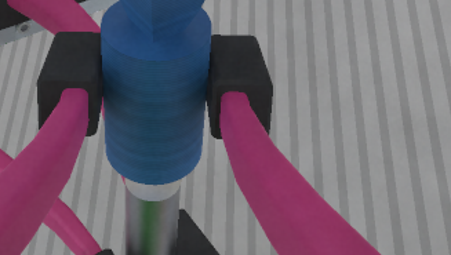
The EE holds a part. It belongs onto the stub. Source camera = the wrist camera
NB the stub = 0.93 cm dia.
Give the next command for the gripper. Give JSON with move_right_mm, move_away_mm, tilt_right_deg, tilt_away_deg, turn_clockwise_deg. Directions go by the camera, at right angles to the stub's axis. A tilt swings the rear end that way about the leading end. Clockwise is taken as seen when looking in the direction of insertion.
{"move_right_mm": 0.1, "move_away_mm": 3.0, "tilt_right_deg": 1, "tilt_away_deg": -1, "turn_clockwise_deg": 0}
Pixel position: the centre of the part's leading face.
(153, 147)
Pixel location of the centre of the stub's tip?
(152, 177)
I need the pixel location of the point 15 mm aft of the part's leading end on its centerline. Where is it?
(155, 73)
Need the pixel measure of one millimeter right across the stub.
6.1
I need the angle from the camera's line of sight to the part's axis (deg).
41.8 degrees
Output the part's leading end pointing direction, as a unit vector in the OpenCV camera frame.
[-0.01, 0.82, 0.58]
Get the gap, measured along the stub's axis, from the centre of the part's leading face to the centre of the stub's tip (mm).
10.8 mm
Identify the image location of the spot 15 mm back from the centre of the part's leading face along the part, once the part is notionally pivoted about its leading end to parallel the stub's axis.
(156, 74)
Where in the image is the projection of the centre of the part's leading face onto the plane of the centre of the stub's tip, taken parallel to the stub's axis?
(151, 192)
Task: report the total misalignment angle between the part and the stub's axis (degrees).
0.9 degrees
